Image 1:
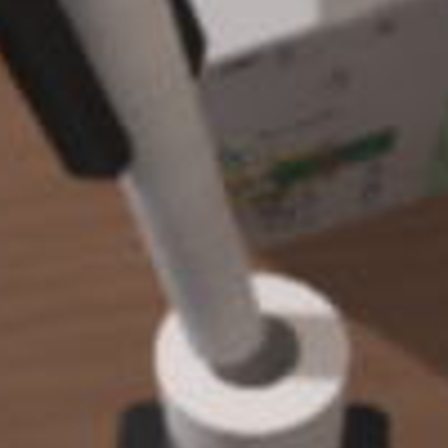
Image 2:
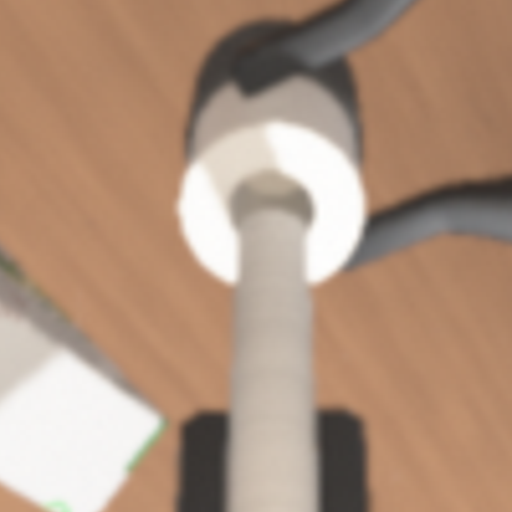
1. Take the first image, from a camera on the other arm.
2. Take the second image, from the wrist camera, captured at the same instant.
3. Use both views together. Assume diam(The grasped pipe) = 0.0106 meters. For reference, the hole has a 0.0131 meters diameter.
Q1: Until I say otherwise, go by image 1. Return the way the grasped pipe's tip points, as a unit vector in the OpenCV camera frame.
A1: [0.20, 0.57, 0.80]
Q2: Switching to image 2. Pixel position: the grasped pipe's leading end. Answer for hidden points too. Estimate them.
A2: (272, 239)
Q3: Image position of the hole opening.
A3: (272, 212)
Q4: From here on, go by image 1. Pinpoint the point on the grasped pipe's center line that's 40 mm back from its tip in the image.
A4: (135, 77)
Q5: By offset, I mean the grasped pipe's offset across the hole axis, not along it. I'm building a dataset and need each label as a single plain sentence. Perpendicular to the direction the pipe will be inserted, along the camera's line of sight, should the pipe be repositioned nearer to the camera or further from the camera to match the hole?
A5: It should be repositioned nearer to the camera.
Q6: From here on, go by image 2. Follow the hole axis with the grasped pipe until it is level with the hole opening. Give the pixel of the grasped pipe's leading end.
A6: (272, 235)
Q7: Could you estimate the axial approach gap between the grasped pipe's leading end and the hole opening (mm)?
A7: 1 mm
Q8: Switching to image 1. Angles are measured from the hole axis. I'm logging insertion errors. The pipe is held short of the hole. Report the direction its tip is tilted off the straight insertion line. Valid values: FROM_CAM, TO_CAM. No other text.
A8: TO_CAM
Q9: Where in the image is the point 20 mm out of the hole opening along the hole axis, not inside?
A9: (247, 248)
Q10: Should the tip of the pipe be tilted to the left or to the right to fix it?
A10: The tip should be tilted to the left.
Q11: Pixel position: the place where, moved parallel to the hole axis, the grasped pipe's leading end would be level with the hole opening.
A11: (227, 339)
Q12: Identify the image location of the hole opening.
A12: (252, 349)
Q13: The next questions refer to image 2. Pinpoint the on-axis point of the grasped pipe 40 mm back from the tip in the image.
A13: (272, 448)
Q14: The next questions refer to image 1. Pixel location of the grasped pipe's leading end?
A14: (226, 334)
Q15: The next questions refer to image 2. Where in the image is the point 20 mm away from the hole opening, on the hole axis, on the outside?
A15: (269, 280)
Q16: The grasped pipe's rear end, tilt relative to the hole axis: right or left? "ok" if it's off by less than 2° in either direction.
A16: ok
